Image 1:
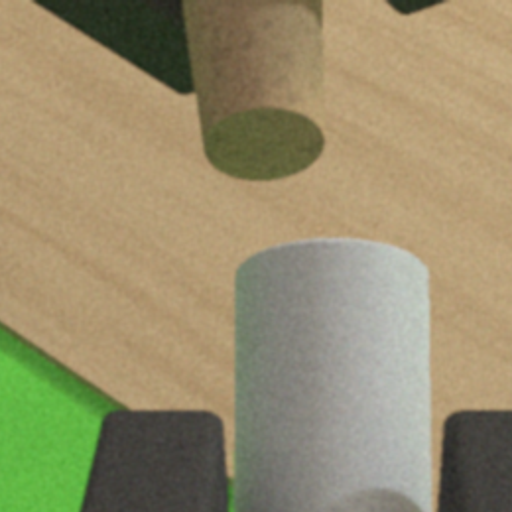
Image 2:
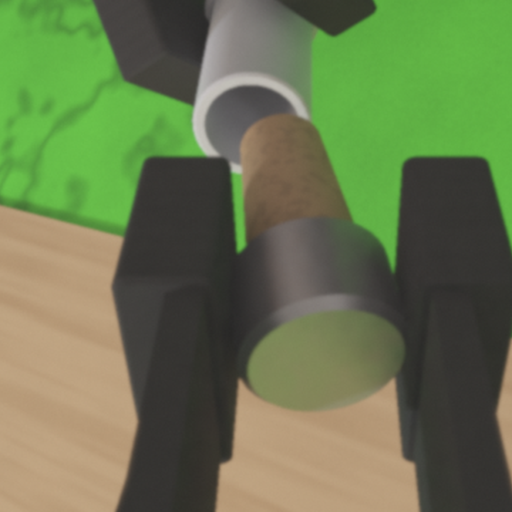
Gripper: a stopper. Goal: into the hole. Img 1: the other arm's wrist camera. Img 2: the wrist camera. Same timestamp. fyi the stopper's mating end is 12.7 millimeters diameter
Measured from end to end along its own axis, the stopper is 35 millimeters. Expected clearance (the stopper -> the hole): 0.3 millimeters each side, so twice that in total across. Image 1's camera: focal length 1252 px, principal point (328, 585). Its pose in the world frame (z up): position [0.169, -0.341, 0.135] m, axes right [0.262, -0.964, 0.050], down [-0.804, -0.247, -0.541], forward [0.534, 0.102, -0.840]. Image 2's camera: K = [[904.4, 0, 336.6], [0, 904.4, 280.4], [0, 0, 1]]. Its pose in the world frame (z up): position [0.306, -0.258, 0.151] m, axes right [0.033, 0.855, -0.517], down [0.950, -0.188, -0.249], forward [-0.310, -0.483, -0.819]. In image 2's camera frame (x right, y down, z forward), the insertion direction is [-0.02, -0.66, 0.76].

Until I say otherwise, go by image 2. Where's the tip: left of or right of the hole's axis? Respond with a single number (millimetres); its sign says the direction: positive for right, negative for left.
4.0
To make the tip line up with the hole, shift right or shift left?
left
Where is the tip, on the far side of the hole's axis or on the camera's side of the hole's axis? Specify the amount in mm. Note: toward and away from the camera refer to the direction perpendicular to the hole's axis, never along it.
4.1 mm to the camera's side
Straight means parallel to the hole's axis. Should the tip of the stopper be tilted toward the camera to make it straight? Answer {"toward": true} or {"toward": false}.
{"toward": false}
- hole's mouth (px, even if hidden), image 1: (331, 273)
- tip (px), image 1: (264, 146)
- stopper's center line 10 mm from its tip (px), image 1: (256, 46)
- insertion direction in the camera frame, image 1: [0.00, 0.99, -0.11]
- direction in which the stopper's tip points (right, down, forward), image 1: [0.08, 0.96, -0.26]
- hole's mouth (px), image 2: (252, 127)
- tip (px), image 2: (281, 147)
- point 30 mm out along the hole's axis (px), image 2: (239, 268)
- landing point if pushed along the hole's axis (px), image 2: (283, 103)
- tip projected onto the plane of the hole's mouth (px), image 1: (263, 270)
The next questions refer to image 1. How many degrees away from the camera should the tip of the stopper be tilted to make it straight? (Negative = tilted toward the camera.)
9°
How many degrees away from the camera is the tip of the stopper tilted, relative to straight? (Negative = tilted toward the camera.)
-9°
